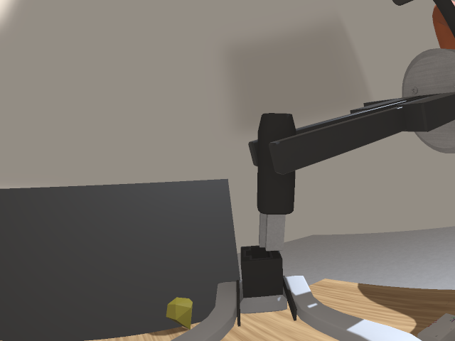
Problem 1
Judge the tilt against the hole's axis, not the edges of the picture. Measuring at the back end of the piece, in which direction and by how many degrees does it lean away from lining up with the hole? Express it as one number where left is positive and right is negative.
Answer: -5°
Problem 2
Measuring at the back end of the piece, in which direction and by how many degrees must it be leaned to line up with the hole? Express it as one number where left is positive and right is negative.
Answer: +5°
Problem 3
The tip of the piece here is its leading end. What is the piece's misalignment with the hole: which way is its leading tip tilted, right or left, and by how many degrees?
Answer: Left, 5 degrees
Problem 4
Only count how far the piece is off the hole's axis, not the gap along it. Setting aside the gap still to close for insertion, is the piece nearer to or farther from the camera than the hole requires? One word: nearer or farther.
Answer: farther
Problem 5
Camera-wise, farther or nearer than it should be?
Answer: Farther
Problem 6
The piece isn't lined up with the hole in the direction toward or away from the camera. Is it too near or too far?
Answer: Too far
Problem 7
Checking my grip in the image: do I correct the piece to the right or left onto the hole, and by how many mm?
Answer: Left, 5.2 mm
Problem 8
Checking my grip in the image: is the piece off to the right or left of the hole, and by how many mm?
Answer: Right, 5.2 mm
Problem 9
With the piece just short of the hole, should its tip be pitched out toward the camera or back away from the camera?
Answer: Out toward the camera
